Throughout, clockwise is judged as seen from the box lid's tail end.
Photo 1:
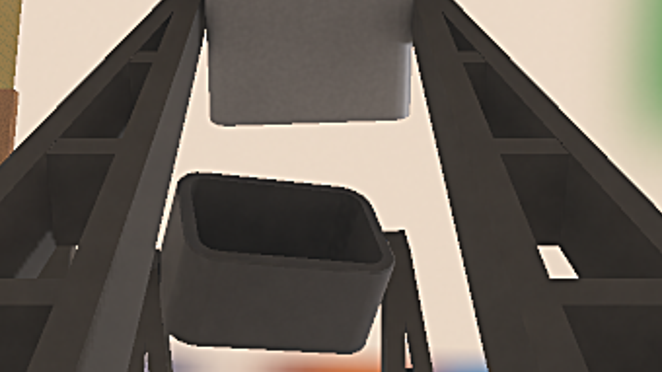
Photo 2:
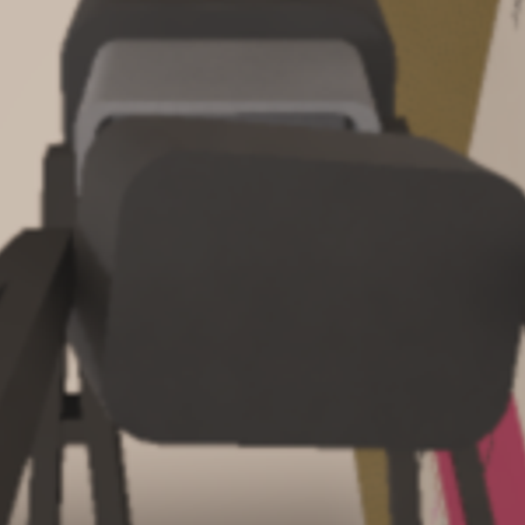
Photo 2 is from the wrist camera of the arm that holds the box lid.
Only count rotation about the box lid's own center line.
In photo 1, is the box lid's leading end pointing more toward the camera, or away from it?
Toward
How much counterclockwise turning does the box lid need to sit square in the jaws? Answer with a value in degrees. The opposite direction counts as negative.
7.1
